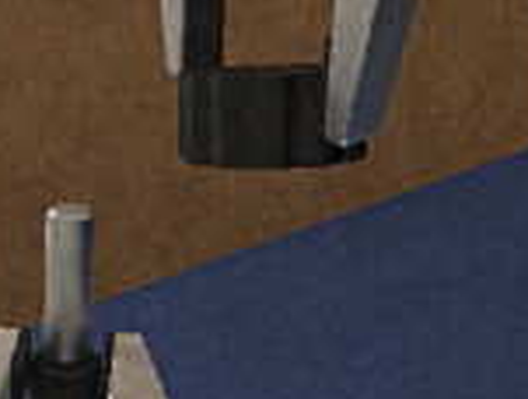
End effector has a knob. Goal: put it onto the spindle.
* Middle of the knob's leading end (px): (272, 156)
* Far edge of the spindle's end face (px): (73, 203)
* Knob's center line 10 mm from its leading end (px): (272, 93)
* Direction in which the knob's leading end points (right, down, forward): [0.04, 0.97, 0.22]
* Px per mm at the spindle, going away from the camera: 2.2
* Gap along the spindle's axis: 4 mm
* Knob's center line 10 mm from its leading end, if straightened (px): (278, 93)
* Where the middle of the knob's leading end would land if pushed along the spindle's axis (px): (270, 180)
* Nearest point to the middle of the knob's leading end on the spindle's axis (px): (71, 181)
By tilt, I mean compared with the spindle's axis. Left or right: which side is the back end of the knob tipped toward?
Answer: Left
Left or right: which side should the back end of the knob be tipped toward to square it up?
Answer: Right
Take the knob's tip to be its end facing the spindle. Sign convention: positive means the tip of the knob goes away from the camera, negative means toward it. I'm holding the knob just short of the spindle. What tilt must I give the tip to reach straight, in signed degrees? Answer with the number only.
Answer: 6
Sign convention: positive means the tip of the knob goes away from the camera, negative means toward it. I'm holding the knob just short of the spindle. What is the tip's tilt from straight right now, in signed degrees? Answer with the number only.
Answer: -6
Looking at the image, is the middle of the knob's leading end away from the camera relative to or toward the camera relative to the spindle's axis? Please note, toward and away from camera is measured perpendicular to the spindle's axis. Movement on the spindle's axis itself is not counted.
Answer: Away
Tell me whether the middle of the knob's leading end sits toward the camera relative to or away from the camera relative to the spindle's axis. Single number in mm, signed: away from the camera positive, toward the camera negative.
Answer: +22
